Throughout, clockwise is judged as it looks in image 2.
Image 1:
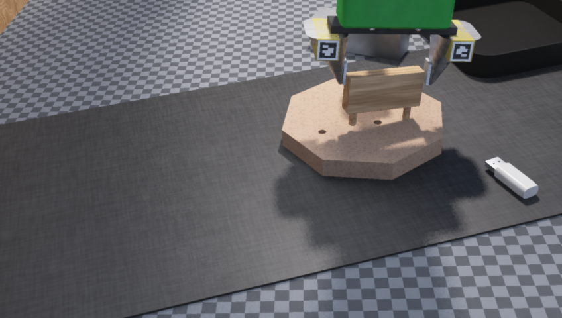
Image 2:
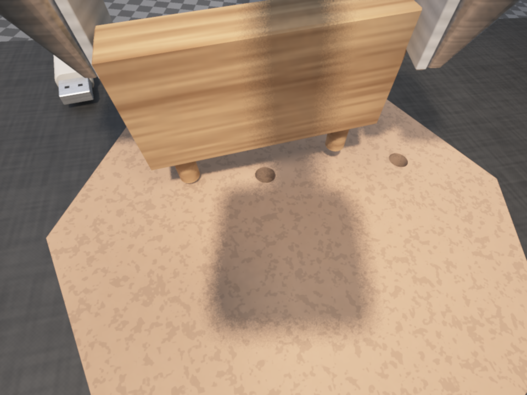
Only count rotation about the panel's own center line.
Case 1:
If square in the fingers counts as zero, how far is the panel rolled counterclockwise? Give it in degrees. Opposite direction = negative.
13.4
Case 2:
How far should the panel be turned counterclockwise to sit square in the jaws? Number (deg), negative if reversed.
-13.4
